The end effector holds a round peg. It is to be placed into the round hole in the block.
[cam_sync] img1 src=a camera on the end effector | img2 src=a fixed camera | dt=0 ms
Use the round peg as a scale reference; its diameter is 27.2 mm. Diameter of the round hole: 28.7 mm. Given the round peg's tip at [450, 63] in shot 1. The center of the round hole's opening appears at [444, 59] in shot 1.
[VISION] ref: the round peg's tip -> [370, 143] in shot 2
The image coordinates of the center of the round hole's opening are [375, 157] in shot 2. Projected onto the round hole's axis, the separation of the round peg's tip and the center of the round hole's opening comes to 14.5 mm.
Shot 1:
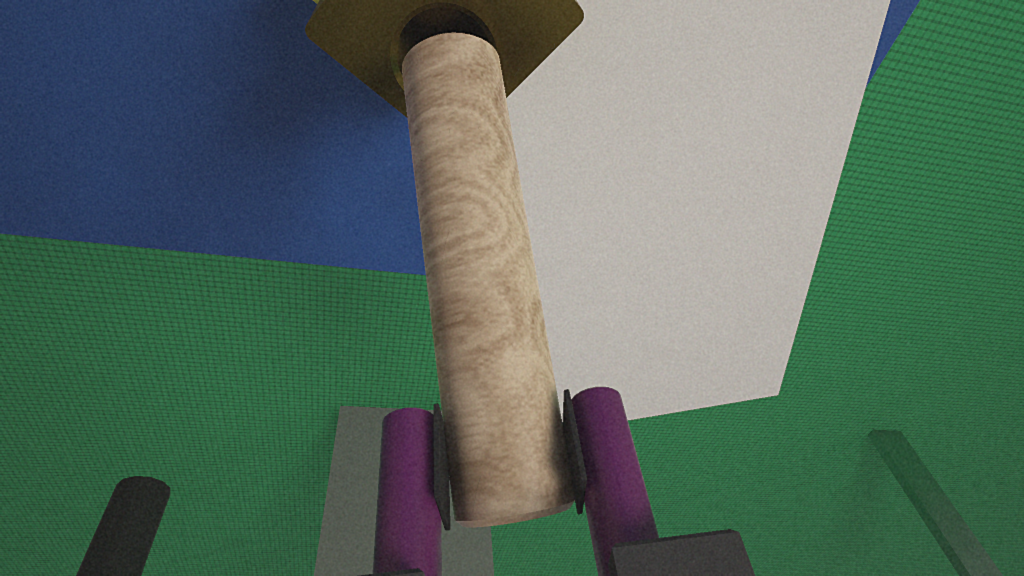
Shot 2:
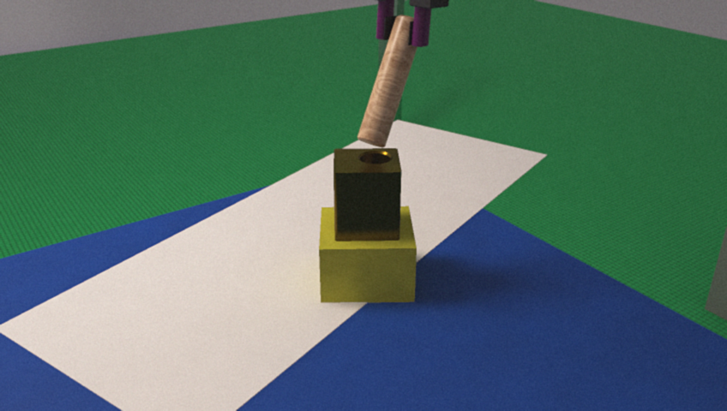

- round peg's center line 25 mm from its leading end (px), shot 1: [462, 142]
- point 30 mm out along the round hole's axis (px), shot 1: [445, 101]
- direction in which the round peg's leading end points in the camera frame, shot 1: [-0.16, -0.95, 0.28]
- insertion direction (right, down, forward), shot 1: [-0.11, -0.66, 0.74]
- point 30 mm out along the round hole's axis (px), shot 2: [375, 126]
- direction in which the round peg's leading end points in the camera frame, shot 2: [-0.31, 0.95, 0.00]
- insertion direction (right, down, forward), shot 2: [0.00, 0.89, 0.45]
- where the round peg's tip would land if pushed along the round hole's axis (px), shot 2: [370, 158]
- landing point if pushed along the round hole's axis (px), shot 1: [450, 45]

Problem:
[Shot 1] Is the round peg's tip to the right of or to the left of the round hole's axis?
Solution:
right

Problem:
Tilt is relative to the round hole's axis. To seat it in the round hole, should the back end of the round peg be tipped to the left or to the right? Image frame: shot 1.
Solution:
left

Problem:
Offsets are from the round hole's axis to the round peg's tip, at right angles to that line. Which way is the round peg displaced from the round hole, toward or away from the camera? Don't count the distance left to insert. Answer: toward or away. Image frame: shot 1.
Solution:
toward

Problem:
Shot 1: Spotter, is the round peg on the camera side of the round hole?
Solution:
Yes

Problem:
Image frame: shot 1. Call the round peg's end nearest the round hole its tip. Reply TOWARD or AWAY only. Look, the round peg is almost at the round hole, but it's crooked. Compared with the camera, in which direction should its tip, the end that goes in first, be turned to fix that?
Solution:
AWAY

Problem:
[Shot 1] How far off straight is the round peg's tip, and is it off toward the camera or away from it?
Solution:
32°, toward the camera
